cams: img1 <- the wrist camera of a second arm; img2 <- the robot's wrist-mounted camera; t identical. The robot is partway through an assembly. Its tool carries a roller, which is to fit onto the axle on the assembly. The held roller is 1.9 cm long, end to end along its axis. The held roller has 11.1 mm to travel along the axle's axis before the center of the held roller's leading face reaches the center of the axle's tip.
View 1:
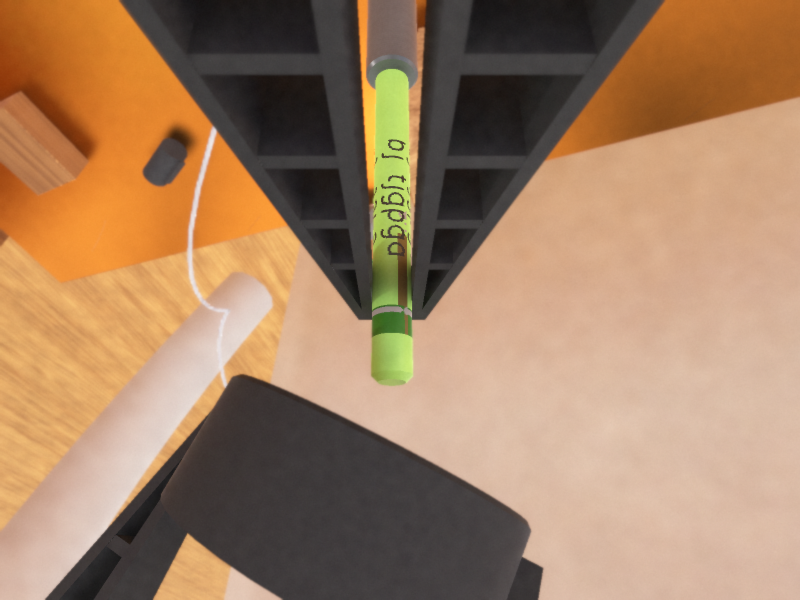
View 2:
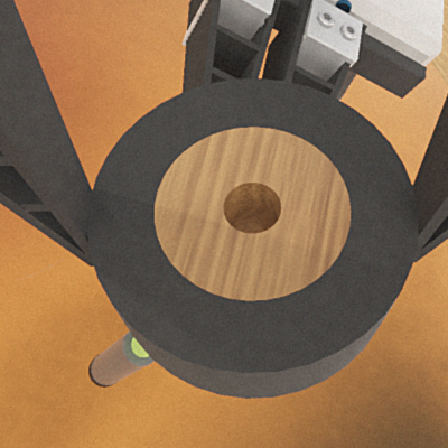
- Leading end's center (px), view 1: (378, 448)
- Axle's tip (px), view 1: (391, 382)
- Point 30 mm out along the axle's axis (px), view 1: (391, 582)
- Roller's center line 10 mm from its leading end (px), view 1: (348, 509)
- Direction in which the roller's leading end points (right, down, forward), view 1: [0.44, -0.84, 0.32]
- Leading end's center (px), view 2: (253, 257)
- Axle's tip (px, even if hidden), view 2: (237, 283)
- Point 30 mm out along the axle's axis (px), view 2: (315, 231)
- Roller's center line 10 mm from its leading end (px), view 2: (252, 233)
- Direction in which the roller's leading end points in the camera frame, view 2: [0.01, 0.45, 0.89]
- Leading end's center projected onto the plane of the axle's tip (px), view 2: (229, 274)
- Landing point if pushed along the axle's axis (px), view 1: (378, 380)
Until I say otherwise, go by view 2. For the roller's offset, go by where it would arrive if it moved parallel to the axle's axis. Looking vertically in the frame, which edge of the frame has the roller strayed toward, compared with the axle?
The top edge
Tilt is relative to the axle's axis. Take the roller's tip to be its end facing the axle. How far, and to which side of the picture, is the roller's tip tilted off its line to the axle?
26° to the right
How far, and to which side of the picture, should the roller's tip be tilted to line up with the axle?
26° to the left
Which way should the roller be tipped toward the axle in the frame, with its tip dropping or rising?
rising
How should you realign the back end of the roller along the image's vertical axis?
Tilt it down
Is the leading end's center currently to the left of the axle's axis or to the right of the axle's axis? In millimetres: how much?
1.9 mm left
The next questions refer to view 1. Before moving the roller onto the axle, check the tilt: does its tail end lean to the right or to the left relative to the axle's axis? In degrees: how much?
26 deg left
